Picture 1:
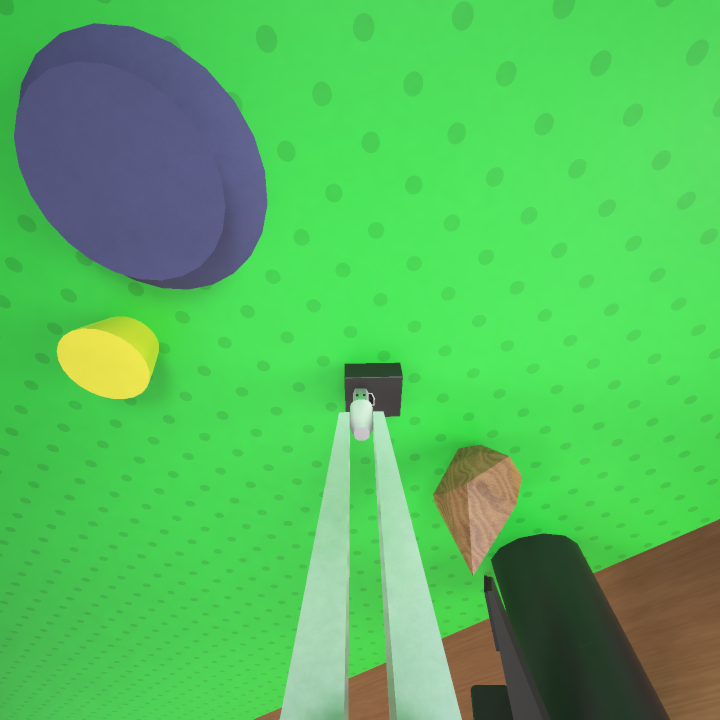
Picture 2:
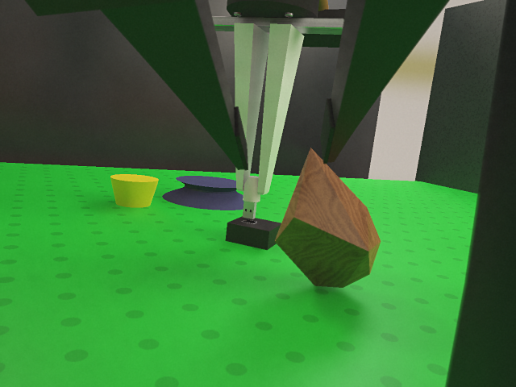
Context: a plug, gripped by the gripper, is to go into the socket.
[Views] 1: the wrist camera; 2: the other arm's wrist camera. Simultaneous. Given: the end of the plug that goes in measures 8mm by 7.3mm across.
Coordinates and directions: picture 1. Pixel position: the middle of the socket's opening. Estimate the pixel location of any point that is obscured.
[365, 399]
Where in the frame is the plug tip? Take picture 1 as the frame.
[360, 393]
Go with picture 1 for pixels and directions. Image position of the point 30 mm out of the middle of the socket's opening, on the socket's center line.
[367, 440]
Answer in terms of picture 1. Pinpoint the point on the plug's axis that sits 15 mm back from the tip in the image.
[361, 412]
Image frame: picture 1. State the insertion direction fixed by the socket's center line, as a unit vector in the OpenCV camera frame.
[-0.02, -0.56, 0.83]
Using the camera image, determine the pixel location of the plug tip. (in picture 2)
[249, 217]
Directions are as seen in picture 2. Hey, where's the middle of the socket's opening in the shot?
[249, 221]
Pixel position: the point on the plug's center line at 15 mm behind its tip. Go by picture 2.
[251, 196]
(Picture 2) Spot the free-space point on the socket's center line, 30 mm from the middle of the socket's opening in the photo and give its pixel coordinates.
[254, 179]
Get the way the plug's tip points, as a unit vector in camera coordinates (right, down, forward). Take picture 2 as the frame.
[-0.11, 0.98, 0.17]
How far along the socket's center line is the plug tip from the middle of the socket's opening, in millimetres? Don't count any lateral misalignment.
2 mm
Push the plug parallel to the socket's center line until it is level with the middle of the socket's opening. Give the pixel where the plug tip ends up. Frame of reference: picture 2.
[249, 219]
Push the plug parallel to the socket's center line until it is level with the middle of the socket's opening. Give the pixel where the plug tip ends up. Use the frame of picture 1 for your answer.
[360, 391]
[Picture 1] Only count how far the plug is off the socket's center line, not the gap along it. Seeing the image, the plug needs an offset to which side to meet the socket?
The right
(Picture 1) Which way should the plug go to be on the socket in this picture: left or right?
right
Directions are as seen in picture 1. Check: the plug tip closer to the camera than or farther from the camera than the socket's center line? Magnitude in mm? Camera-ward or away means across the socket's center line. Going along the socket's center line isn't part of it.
5 mm closer
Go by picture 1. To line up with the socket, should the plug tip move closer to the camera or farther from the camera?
Farther
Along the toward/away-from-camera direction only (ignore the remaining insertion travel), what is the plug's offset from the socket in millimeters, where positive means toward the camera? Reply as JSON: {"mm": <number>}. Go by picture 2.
{"mm": -6}
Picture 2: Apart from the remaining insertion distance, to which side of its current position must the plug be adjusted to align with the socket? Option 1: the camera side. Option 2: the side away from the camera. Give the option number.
1
